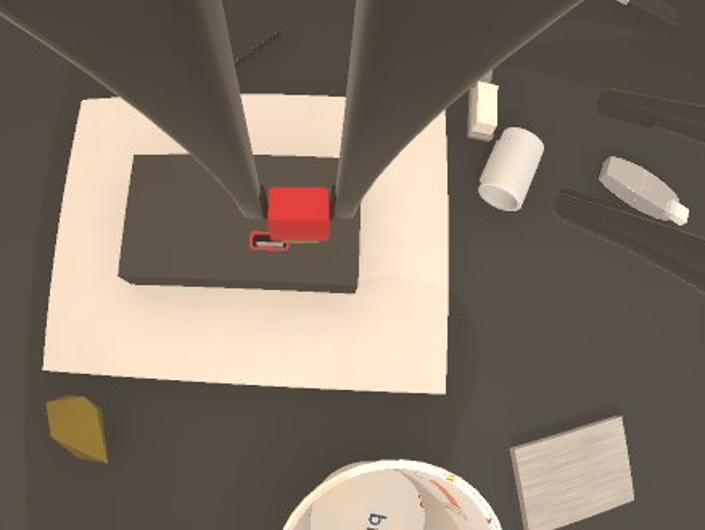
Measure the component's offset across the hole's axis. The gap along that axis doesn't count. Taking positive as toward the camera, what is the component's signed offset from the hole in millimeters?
+8.0 mm
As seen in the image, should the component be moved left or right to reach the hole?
Left
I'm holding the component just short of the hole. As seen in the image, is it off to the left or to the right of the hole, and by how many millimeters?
To the right, 10.7 mm
